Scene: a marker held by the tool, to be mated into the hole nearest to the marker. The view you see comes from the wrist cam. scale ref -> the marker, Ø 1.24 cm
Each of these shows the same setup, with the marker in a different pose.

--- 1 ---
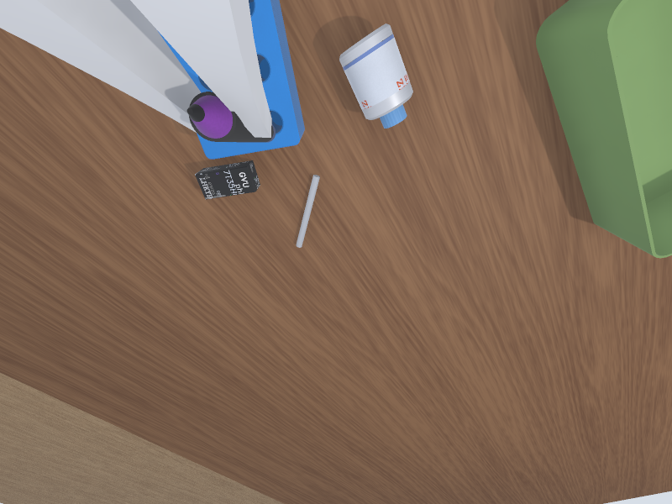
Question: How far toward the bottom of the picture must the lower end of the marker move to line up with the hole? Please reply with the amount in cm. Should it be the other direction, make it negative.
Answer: -0.15
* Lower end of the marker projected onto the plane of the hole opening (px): (273, 125)
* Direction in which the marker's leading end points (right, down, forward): [-0.10, -0.37, 0.92]

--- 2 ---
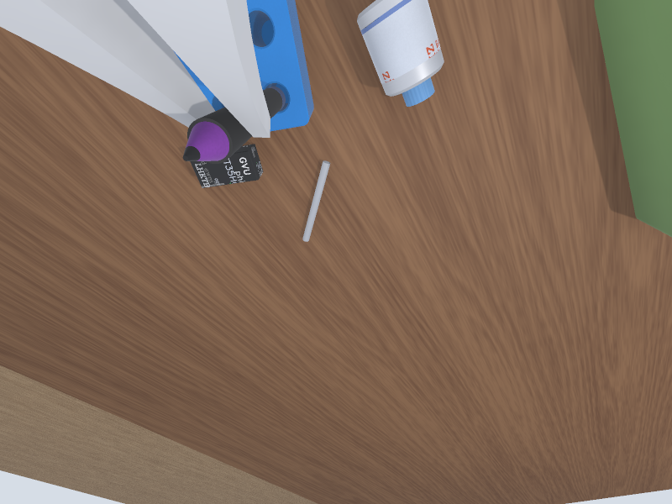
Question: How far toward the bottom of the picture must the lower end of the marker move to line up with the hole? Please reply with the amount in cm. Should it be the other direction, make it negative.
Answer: 0.00
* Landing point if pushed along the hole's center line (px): (275, 98)
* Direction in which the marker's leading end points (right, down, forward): [0.00, -0.58, 0.82]

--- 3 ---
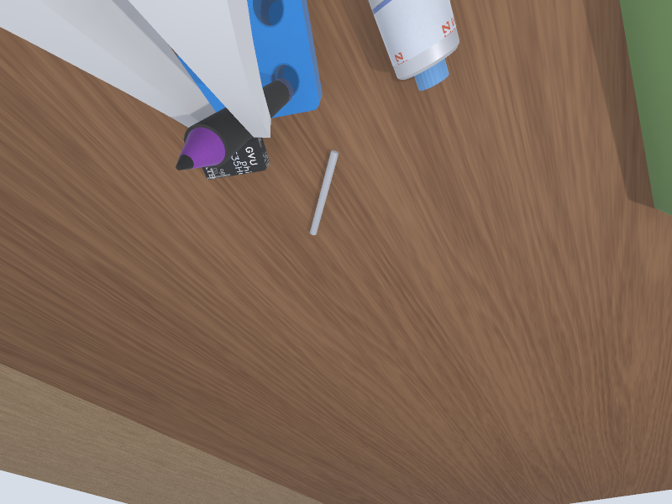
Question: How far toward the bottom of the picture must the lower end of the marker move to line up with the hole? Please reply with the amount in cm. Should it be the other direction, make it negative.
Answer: -0.48
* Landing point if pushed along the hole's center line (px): (283, 90)
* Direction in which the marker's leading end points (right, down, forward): [0.06, -0.62, 0.78]

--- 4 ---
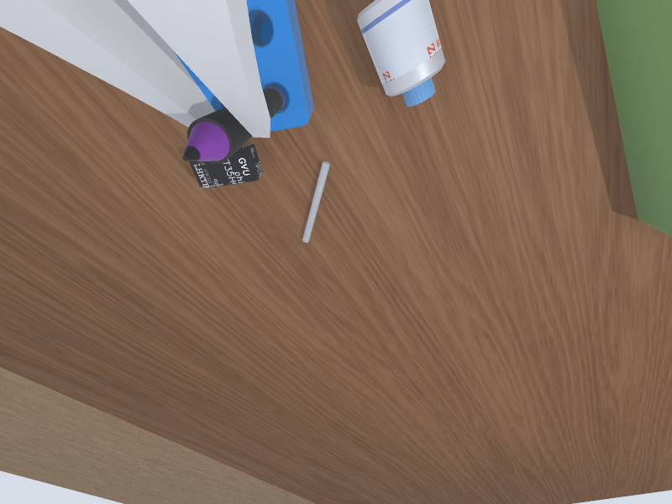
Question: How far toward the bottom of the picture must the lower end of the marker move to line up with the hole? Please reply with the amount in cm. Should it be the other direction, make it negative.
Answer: -0.02
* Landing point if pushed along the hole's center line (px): (275, 98)
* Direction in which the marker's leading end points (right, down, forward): [0.00, -0.58, 0.82]
